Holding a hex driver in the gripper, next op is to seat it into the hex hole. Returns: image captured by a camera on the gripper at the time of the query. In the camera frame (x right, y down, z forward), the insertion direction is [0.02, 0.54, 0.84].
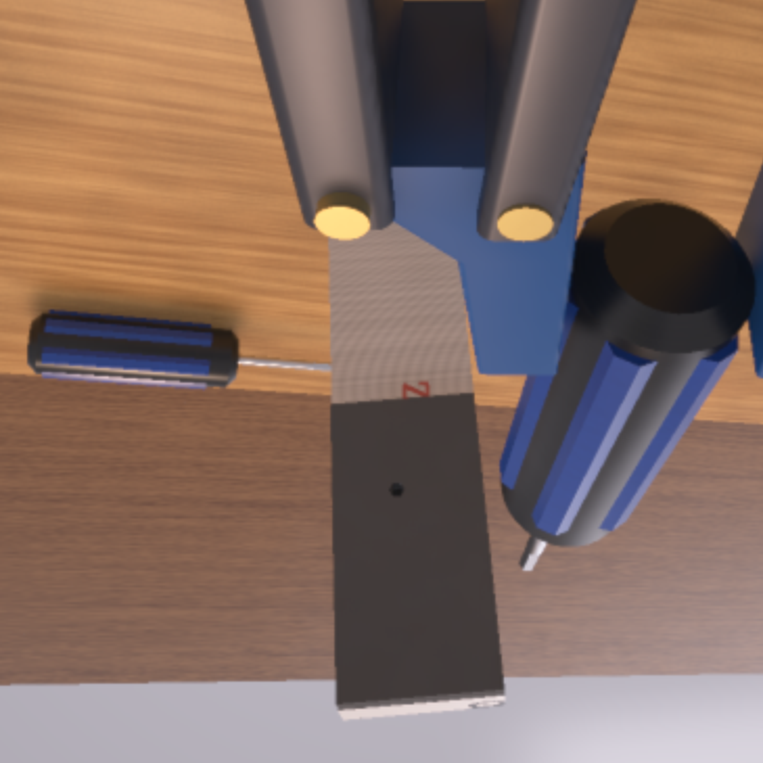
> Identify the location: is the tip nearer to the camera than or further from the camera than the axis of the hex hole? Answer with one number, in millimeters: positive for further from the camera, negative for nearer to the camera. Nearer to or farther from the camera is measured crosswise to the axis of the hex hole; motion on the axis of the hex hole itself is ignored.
-26.6

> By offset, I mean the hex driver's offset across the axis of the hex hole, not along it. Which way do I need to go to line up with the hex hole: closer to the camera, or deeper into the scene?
Deeper into the scene.

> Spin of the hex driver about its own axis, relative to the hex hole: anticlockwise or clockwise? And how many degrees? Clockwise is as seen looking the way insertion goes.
Hard to tell from this view: probably between 12.0° clockwise and 25.0° anticlockwise. A closer look or another angle would help.

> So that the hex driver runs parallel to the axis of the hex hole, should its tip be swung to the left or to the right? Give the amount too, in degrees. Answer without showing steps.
right, 6.0°

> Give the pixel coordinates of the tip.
(526, 563)

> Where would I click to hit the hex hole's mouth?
(396, 489)

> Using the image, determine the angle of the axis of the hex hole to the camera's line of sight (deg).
22.1°

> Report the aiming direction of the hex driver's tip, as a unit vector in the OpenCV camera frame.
[-0.08, 0.53, 0.84]

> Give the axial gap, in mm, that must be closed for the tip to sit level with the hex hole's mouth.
24.9 mm

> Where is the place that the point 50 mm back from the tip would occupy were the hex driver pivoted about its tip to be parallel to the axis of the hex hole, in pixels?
(540, 460)

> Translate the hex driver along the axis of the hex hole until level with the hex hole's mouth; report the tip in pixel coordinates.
(522, 599)
